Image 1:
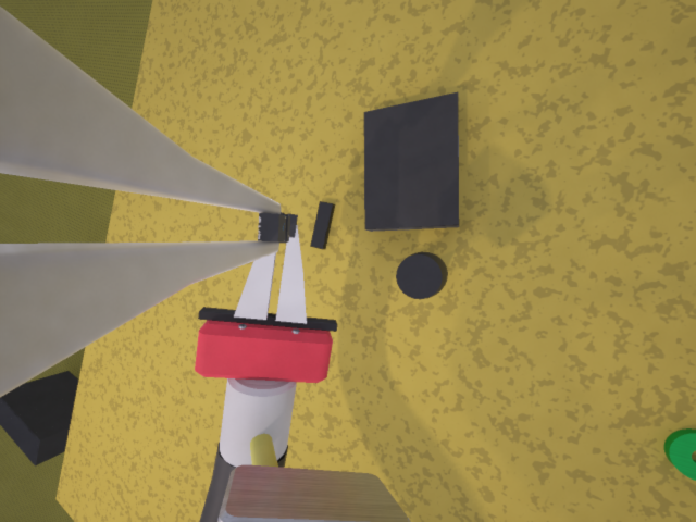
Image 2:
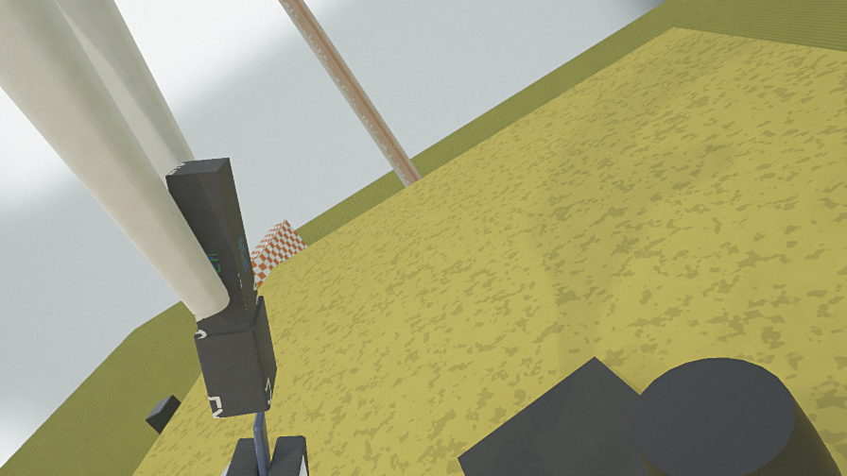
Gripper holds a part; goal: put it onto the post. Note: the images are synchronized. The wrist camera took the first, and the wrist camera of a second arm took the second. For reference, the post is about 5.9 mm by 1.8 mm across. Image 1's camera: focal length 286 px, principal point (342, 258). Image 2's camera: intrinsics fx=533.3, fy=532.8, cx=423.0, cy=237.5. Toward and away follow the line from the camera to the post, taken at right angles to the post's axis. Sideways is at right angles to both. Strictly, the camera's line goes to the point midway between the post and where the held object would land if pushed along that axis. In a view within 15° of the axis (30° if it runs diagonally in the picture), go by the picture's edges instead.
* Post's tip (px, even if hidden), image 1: (283, 226)
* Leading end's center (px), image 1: (280, 228)
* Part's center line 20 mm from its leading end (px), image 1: (276, 228)
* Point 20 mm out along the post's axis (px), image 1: (282, 228)
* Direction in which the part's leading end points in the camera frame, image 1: [-0.11, -0.10, 0.99]
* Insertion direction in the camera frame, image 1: [-0.17, -0.15, 0.97]
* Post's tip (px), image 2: (258, 419)
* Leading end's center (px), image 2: (247, 392)
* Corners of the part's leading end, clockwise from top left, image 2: (227, 375), (277, 368), (270, 411), (212, 420)
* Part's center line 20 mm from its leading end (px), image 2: (228, 304)
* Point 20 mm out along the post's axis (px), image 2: (247, 337)
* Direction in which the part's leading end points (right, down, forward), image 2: [0.06, 0.93, 0.35]
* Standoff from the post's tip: 7.5 mm
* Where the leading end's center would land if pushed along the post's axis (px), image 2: (251, 421)
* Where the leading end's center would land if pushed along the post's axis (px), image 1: (281, 227)
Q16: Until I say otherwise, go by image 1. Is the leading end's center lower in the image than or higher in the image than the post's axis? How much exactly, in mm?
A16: 0.5 mm lower
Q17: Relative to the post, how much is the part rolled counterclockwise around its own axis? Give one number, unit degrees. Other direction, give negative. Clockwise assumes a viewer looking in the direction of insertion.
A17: 0.0
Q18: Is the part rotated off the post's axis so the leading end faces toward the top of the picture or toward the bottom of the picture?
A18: Down
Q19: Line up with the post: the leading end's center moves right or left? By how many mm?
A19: 1.4 mm right
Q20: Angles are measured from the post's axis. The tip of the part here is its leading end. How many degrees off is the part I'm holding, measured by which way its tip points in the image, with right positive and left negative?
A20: 3.5°
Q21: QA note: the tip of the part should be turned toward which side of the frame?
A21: Left
